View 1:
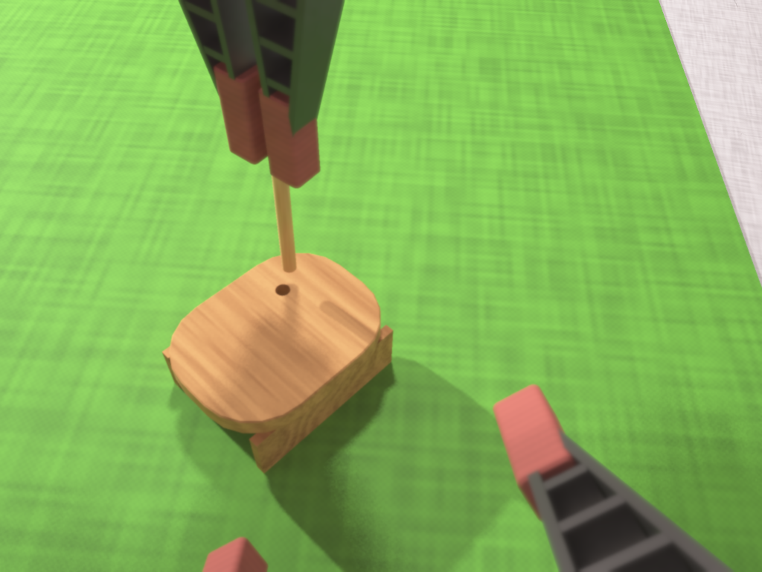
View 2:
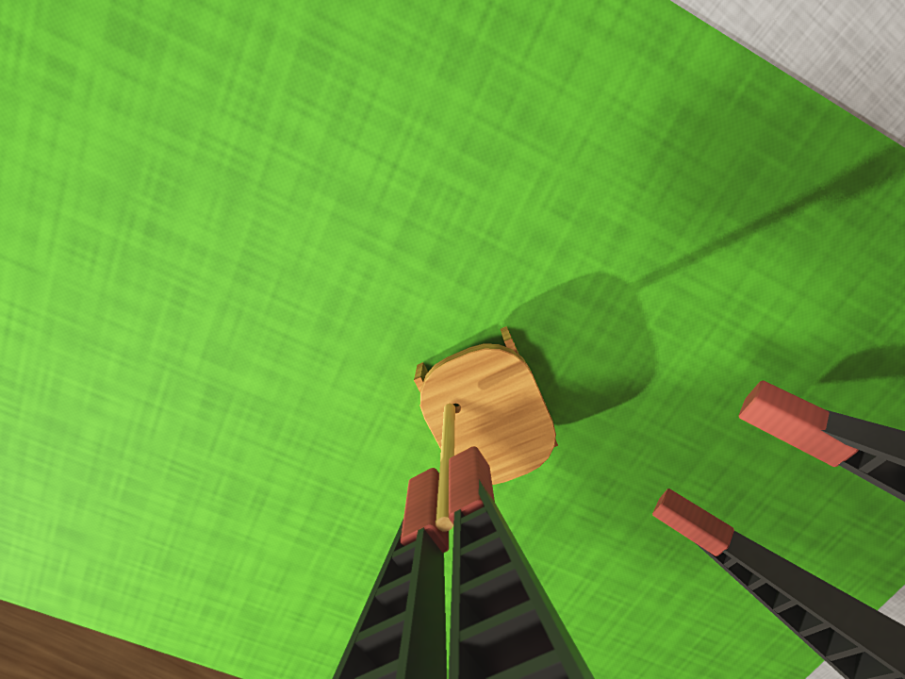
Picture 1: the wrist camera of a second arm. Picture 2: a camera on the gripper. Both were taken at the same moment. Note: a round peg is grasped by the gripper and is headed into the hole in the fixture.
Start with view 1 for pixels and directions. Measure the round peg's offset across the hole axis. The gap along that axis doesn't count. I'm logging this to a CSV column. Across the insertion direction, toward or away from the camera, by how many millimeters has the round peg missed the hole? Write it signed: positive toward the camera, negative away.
-3
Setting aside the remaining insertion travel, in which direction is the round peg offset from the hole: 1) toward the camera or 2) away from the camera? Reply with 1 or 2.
2
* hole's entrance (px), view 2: [455, 408]
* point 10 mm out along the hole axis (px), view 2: [455, 420]
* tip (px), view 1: [289, 267]
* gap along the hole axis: 6 mm
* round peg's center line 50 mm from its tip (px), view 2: [446, 489]
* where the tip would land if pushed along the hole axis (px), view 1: [291, 281]
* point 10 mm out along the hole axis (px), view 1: [279, 268]
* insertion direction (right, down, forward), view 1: [-0.02, 0.64, 0.77]
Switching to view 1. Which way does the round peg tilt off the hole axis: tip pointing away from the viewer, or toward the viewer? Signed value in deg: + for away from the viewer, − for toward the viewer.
-1
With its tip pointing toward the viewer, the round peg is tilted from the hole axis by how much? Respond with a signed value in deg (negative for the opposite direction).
1
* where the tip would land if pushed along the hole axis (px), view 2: [449, 400]
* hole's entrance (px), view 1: [282, 289]
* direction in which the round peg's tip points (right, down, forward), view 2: [0.01, -0.30, 0.95]
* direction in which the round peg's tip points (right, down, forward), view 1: [-0.03, 0.65, 0.76]
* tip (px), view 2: [449, 408]
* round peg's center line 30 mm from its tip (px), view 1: [281, 191]
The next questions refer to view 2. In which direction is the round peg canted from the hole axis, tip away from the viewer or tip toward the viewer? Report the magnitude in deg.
away, 1°
